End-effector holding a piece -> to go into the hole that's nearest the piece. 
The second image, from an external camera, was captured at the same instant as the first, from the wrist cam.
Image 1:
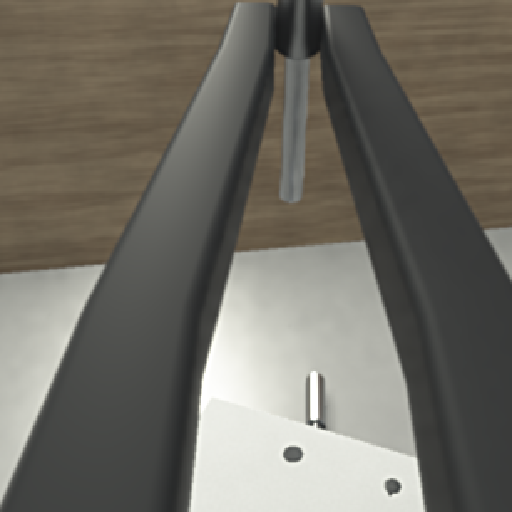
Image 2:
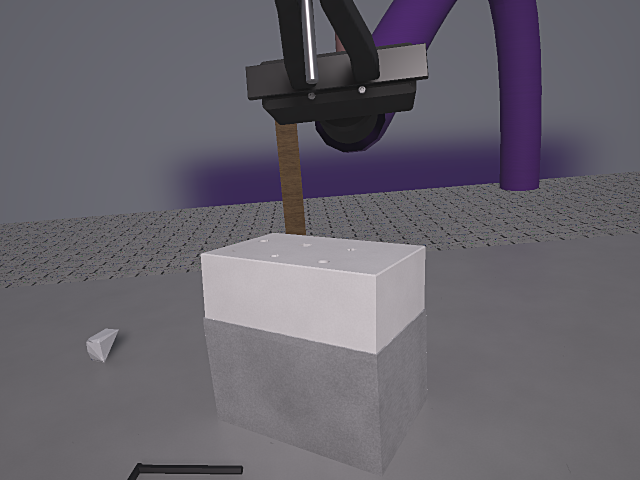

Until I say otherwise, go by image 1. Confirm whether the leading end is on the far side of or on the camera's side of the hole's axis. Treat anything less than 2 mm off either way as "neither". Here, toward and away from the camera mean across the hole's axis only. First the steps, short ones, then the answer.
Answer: Image 1: leading end at (290, 196), hole at (293, 454)
Image 2: leading end at (312, 82), hole at (323, 261)
Let g be the gap along the axis, d the offset away from image 1's camera, and s the offset to the right in image 1
s ≈ 3.0 mm
In image 1 it looks 53.6 mm out along the axis: 0.68 g + 0.74 d - 0.01 s = 53.6
In image 2 it looks 77.1 mm out along the axis: 0.97 g - 0.24 d + 0.02 s = 77.1
Solving: g = 79.3 mm, d = -0.4 mm
=> neither

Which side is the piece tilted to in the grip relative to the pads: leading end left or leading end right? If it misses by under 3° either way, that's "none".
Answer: none

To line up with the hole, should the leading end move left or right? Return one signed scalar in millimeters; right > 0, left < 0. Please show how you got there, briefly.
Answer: Leading end at (290, 196), hole at (293, 454)
Gap along the axis ≈ 79.3 mm
Pushed straight in, it lands at (303, 453)
Its miss has a component of 10.9 px right
Scale that way ≈ 3.67 px/mm
Offset = 10.9 / 3.67 = 3.0 mm
=> -3.0

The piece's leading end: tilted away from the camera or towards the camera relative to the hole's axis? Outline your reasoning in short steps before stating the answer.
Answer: If it were straight, the piece would be seen about 60° from end-on
It's seen about 49° from end-on
Its tail end leans 60 - 49 = 11° towards the camera, so its leading end points away from the camera
=> Away

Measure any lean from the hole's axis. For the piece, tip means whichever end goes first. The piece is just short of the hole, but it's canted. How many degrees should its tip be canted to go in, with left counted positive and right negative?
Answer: -4°

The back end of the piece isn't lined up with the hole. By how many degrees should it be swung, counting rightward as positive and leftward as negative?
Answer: -4°

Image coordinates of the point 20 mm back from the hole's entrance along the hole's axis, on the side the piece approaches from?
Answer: (289, 395)

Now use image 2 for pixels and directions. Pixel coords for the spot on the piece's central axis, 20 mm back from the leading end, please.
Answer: (309, 35)

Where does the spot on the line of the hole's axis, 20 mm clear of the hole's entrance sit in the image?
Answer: (322, 218)

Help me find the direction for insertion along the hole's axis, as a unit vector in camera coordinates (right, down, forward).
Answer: [0.02, 0.98, 0.20]

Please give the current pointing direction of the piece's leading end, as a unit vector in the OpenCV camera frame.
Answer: [0.08, 1.00, -0.01]

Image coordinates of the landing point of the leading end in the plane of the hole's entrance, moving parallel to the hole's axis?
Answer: (317, 261)
